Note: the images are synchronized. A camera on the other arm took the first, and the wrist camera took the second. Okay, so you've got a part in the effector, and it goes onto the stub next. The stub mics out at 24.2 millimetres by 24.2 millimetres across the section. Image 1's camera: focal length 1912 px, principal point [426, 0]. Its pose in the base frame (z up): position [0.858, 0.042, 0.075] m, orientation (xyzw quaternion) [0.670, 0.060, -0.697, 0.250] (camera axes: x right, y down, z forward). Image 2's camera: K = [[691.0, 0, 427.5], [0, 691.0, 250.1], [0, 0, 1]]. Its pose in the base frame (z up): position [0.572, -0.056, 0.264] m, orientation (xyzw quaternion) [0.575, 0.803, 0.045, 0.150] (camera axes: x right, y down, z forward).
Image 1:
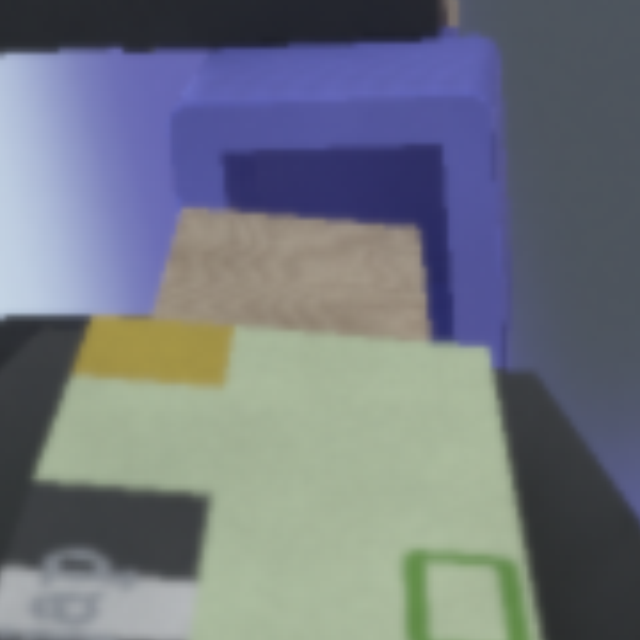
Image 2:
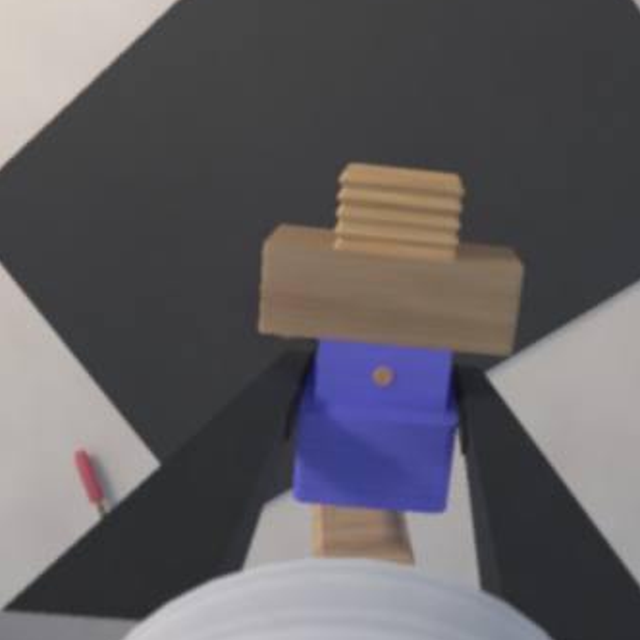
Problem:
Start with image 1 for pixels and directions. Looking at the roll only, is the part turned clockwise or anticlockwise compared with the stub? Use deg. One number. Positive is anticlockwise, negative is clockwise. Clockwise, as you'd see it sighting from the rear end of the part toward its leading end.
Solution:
-10
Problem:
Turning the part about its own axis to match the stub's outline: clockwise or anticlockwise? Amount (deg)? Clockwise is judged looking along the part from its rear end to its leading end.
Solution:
Anticlockwise, 10°
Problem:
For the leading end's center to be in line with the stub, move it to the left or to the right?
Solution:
Left
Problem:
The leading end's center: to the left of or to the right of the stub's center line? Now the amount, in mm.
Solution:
Right, 4.9 mm
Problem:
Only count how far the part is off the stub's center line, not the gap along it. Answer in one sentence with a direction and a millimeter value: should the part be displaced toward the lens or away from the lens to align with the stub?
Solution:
It should be displaced 2.7 mm away from the lens.
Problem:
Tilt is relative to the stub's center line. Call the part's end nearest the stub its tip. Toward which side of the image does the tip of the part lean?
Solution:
Left
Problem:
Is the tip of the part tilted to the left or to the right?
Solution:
The tip is tilted to the left.
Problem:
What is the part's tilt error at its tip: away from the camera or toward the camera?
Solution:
The tip is off by 3° away from the camera.
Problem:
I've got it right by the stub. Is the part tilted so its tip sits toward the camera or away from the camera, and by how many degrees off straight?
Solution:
Tip away from the camera, 3°
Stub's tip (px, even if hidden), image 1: [290, 321]
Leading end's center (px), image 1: [339, 251]
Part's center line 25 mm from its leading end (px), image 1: [362, 174]
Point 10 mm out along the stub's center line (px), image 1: [293, 287]
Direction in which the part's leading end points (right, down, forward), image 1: [-0.07, 0.26, -0.96]
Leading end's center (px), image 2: [373, 467]
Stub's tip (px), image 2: [361, 527]
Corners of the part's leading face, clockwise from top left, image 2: [312, 426], [440, 438], [447, 515], [290, 502]
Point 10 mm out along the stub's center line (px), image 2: [363, 495]
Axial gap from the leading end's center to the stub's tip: 14.6 mm
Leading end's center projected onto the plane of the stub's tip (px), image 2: [371, 513]
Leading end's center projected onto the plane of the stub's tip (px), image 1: [338, 299]
